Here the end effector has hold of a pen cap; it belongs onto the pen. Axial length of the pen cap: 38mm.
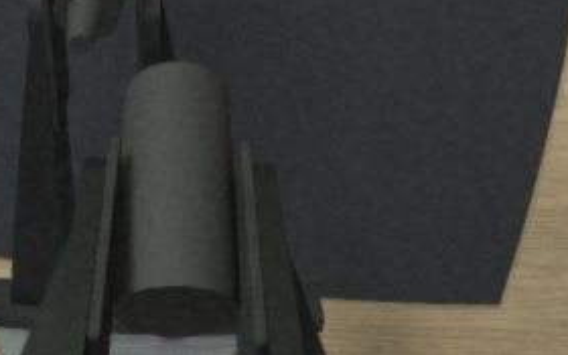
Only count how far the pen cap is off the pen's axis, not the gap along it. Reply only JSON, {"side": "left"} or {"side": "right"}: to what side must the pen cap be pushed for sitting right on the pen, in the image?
{"side": "left"}
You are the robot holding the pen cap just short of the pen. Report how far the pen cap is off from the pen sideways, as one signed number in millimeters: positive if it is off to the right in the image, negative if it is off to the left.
+17.0 mm
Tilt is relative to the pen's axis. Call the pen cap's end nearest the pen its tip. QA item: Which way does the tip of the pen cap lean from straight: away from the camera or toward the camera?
The tip leans 8° toward the camera.
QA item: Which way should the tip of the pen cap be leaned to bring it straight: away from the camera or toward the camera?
The tip should be leaned 8° away from the camera.
